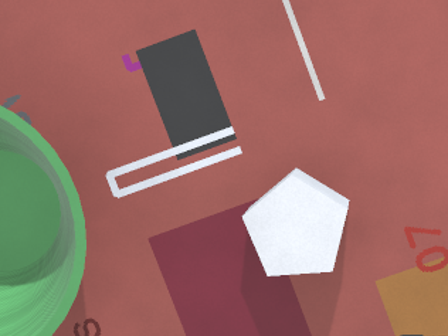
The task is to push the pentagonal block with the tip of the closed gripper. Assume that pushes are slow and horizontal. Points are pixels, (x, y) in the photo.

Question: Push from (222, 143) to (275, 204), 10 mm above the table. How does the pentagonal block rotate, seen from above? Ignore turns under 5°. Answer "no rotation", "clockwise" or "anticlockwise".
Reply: no rotation
